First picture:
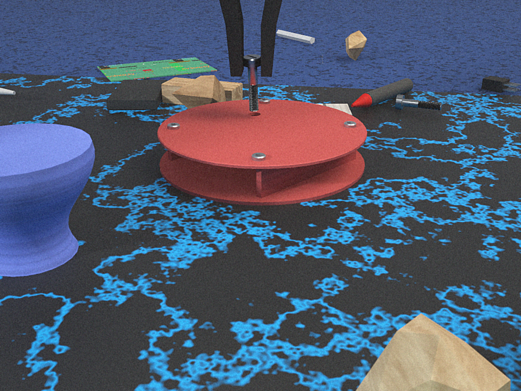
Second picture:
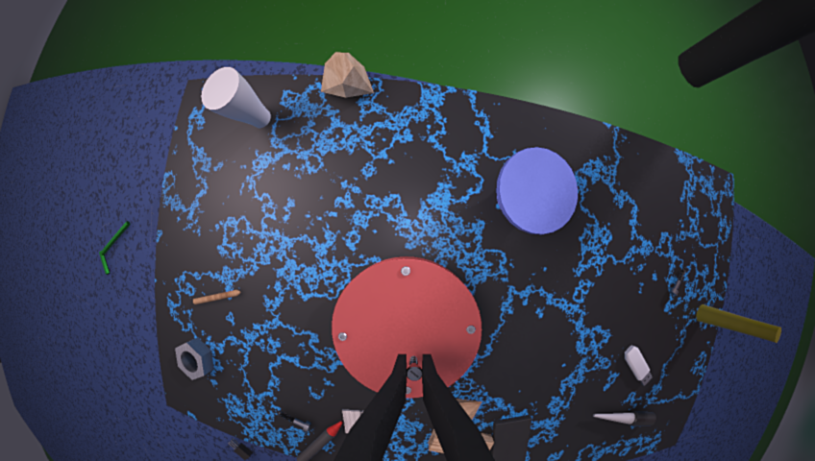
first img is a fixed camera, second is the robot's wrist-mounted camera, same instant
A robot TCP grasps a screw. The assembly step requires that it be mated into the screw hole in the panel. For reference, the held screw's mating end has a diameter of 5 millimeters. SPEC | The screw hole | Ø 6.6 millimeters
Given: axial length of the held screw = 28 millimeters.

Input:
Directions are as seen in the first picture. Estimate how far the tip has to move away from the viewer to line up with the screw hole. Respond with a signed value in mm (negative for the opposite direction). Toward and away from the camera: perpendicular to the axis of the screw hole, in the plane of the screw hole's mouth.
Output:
4.8

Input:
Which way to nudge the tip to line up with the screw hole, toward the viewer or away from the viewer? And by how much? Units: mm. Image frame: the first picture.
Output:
4.8 mm away

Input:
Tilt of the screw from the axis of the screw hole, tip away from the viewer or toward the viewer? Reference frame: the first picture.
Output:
Away

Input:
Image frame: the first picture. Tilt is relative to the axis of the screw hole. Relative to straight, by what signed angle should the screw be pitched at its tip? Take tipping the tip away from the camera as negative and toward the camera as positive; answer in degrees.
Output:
+5°

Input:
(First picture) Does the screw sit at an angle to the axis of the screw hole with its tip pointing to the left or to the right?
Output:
Right
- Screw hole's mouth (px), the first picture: [254, 114]
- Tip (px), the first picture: [253, 110]
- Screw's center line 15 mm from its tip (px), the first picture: [252, 82]
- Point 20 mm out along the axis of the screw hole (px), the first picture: [254, 76]
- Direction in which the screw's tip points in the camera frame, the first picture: [0.03, 0.87, 0.49]
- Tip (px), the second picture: [413, 359]
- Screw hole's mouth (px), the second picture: [413, 363]
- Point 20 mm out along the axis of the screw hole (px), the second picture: [413, 376]
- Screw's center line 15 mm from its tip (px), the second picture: [414, 366]
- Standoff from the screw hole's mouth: 3.6 mm
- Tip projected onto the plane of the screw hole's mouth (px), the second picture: [413, 357]
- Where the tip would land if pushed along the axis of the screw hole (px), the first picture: [254, 116]

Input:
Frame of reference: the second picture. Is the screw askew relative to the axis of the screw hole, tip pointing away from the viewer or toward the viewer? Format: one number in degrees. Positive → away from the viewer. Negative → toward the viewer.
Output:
5

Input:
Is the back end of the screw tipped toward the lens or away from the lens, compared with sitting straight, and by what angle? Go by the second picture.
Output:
Toward the lens, 5°
